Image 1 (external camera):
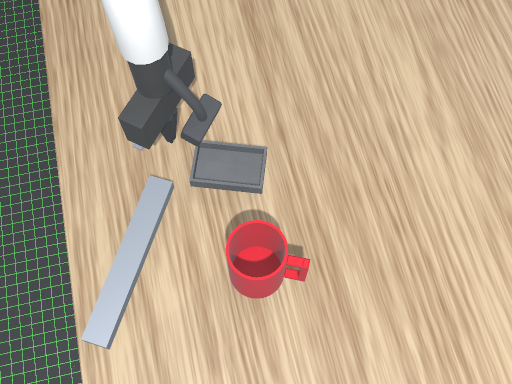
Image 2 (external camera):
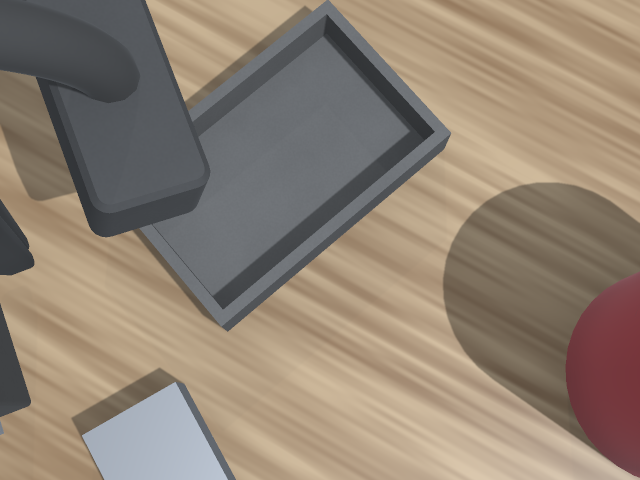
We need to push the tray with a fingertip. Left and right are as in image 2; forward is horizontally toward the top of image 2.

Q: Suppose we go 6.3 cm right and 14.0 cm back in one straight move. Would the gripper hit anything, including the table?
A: Yes.
